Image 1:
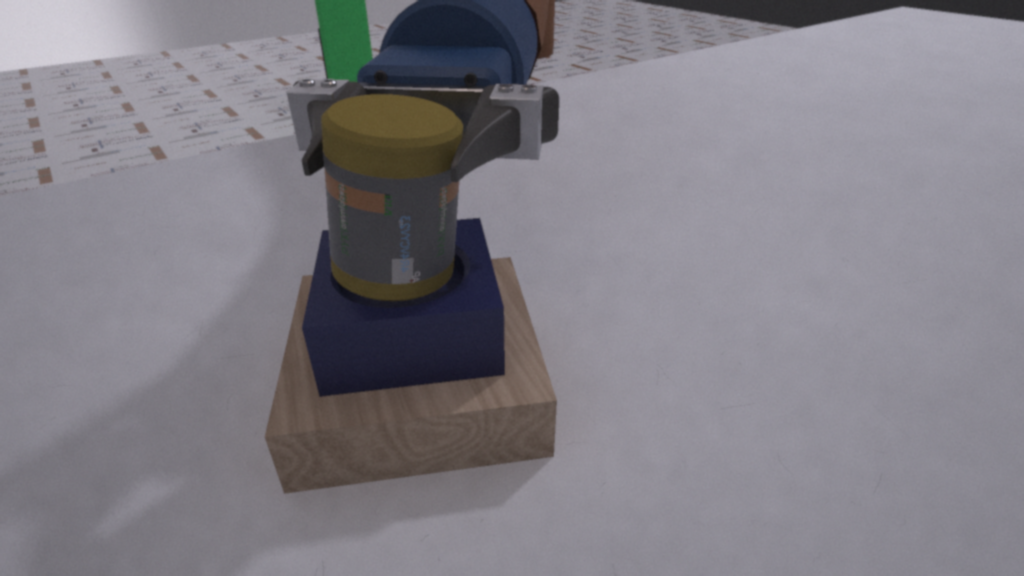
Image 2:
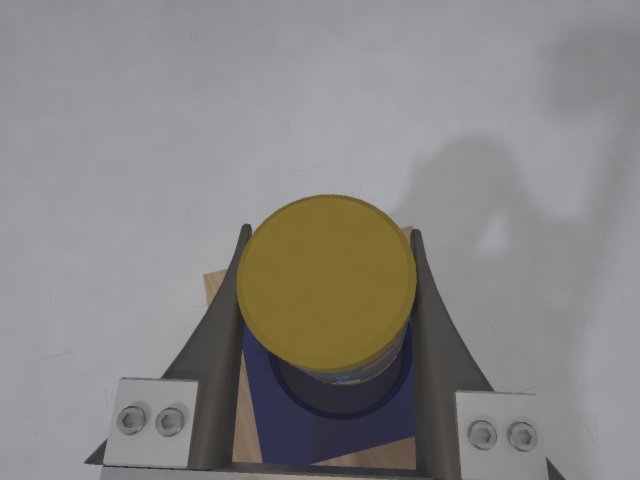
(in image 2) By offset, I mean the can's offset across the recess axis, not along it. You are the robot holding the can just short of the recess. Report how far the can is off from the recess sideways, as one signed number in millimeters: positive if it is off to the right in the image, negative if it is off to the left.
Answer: +1 mm

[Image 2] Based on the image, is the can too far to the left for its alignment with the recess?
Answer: No

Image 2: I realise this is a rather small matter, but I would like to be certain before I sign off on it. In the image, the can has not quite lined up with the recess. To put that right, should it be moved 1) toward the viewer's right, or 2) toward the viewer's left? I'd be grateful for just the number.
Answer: 2

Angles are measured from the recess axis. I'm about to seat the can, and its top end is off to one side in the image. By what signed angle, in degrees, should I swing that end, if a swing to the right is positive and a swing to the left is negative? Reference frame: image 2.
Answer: 7°

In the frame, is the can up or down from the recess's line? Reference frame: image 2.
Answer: It's up from the line in the frame.

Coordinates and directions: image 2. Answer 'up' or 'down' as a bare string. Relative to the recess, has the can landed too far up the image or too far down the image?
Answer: up

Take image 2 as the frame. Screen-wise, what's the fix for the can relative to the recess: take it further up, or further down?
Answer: Take it further down on the screen.
